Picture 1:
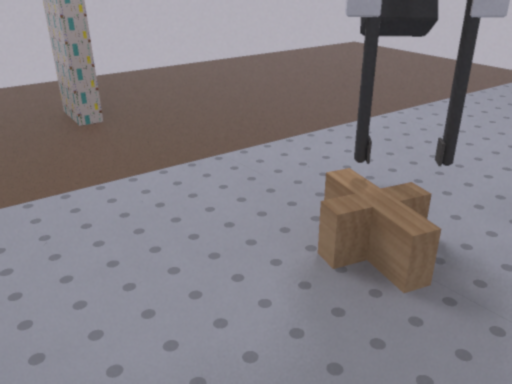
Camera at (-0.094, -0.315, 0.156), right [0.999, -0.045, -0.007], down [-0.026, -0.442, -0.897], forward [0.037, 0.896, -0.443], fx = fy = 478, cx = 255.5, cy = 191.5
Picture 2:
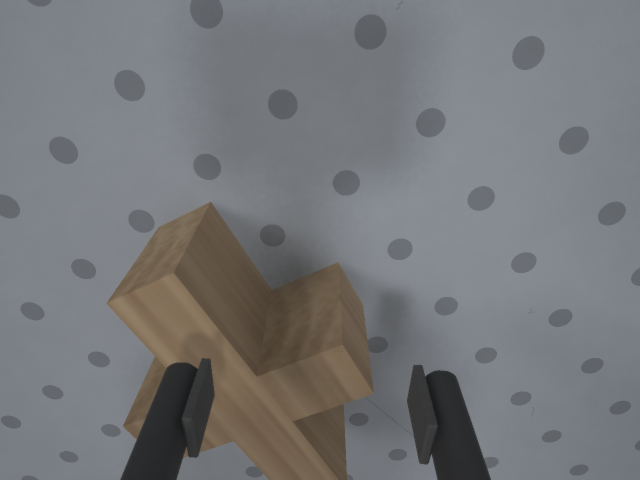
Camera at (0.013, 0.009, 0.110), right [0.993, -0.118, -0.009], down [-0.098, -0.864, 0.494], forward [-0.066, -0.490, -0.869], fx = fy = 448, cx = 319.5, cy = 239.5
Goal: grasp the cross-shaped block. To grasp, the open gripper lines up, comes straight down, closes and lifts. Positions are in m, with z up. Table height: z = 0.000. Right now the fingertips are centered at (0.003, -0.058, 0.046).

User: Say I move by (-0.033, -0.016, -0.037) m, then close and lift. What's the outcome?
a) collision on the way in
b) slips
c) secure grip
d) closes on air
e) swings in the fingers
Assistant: a
